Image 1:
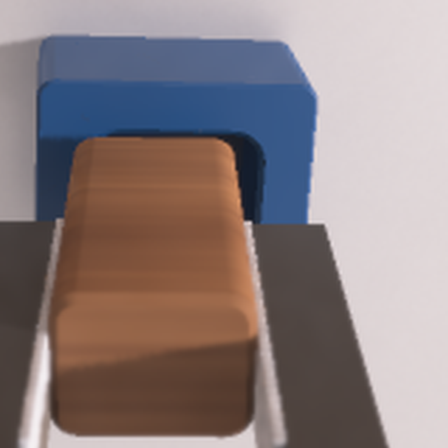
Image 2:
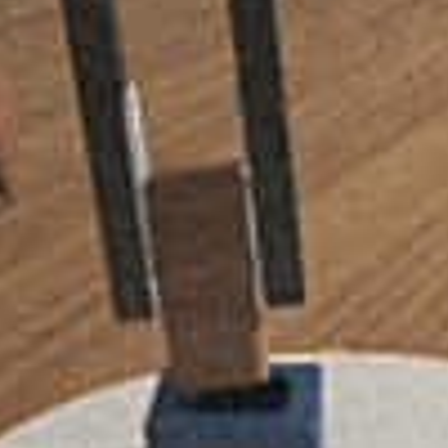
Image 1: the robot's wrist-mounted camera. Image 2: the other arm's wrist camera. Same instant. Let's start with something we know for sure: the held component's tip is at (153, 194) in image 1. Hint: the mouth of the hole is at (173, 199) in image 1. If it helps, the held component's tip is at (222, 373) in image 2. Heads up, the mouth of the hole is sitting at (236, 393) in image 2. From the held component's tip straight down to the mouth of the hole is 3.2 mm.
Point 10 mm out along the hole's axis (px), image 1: (181, 235)
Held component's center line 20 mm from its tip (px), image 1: (153, 275)
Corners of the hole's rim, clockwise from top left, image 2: (190, 376), (289, 375), (285, 412), (180, 412)
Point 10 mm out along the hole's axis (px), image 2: (233, 343)
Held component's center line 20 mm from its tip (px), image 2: (208, 271)
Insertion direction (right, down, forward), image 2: [0.04, 0.90, 0.44]
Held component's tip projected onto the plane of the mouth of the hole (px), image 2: (223, 389)
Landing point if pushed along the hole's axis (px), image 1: (151, 183)
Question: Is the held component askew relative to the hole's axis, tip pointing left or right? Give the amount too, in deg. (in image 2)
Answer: 4° right
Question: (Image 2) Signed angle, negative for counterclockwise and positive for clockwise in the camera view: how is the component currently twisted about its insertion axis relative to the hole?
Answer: -2°
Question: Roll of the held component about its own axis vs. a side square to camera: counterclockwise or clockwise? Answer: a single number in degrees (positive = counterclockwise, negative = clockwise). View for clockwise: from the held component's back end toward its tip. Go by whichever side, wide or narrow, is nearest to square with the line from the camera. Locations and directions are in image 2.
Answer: -7
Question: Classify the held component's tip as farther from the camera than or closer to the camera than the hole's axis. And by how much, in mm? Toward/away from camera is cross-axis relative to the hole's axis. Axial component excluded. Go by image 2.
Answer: 2 mm farther
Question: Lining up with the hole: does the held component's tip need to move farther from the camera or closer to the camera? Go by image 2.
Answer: Closer
